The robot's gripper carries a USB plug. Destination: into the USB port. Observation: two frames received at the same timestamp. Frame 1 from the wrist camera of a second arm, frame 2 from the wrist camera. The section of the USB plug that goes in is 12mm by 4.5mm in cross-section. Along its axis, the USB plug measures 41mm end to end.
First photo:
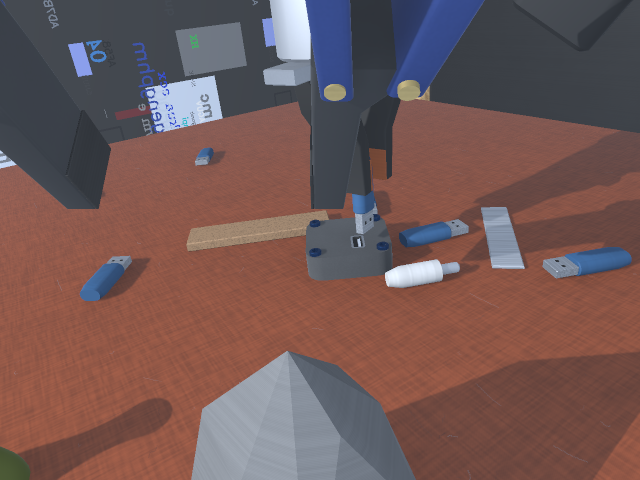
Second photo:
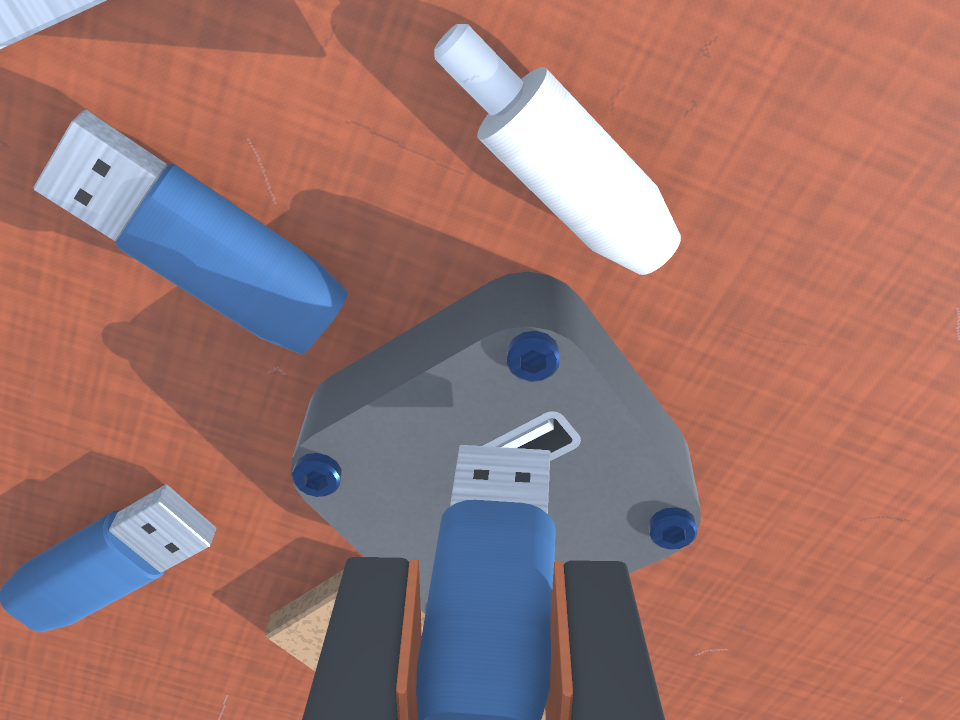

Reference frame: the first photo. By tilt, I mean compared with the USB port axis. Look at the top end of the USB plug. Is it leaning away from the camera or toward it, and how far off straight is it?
Away from the camera, 3.0 degrees
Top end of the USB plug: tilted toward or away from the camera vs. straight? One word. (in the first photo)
away
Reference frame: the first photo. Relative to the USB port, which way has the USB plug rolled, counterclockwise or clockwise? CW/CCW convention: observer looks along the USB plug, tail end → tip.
clockwise
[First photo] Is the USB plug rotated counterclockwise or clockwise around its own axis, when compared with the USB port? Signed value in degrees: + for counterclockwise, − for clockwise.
-35.8
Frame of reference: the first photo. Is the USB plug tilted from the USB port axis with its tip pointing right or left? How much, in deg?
0.0 deg
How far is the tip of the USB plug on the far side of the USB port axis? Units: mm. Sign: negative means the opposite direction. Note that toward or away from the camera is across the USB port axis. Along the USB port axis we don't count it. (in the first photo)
0.5
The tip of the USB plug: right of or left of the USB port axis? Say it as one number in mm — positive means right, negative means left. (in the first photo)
4.7
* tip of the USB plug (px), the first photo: (365, 229)
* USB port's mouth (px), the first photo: (357, 241)
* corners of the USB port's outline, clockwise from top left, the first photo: (352, 236), (361, 236), (363, 246), (353, 247)
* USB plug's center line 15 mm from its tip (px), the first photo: (363, 204)
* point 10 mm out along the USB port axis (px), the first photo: (356, 225)
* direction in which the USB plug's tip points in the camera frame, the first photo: [0.10, 0.91, 0.41]
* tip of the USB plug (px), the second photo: (504, 458)
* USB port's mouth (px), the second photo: (525, 448)
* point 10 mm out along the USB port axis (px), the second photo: (525, 497)
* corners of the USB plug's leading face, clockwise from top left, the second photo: (459, 443), (550, 449), (549, 474), (459, 468)
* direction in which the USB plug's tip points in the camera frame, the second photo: [0.09, -0.59, 0.80]
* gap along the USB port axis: 6.7 mm
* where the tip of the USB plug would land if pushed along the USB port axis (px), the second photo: (505, 427)
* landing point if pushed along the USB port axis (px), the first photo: (365, 240)
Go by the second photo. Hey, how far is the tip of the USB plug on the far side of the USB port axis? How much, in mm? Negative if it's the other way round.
-3.7
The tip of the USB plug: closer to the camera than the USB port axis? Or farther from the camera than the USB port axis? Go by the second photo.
closer
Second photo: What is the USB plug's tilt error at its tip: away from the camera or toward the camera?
The tip is off by 1.6° toward the camera.
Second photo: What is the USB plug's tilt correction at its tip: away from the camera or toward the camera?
The tip needs 1.6° away from the camera.
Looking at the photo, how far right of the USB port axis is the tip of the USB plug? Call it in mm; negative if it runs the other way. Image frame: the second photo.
-2.9
